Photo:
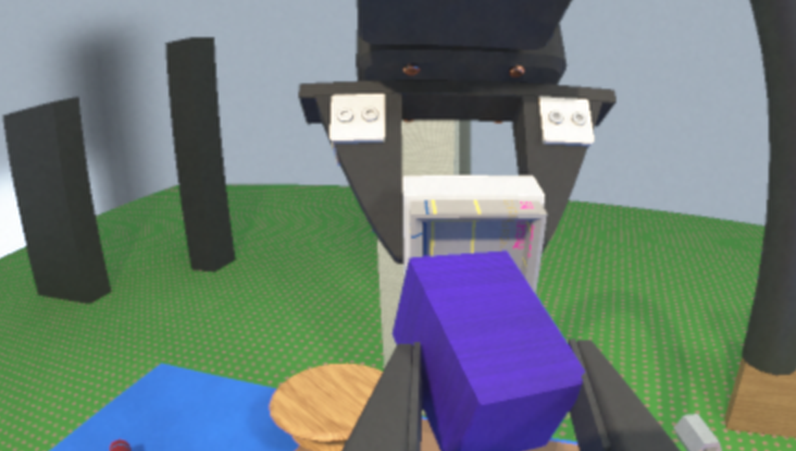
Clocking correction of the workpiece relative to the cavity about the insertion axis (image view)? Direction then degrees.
CCW 9 deg
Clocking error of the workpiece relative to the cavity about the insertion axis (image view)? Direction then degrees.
CW 9 deg
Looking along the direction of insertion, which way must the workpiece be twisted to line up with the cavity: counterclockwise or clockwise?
counterclockwise
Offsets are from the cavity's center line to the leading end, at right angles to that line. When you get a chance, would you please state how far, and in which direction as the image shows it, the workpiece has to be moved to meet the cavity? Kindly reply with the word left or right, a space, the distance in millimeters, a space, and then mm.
right 8.6 mm
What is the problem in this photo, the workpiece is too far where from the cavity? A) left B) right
A
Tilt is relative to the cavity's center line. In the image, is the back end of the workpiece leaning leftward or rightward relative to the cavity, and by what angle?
Rightward, 13°
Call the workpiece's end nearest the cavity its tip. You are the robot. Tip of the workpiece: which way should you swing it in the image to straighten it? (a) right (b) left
a
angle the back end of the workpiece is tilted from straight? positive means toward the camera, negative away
-16°
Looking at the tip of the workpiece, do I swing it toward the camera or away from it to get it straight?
Away
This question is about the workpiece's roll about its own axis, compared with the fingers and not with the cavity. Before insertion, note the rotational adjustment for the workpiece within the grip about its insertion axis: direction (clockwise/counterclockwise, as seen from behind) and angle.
Counterclockwise, 14°
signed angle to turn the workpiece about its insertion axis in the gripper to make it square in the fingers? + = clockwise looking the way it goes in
-14°
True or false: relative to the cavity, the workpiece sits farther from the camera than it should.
False
